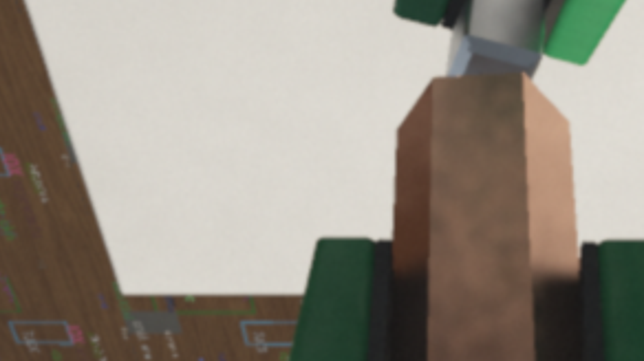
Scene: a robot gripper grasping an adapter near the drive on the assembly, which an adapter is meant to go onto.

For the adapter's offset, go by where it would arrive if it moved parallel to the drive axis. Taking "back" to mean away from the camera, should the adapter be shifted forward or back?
back

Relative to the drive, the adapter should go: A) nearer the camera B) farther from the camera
B

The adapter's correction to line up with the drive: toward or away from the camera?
Away

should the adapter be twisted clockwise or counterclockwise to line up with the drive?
clockwise

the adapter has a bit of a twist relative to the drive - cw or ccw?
ccw

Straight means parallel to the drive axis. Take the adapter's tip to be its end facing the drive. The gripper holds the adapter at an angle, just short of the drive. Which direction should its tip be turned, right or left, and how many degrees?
Right, 5 degrees
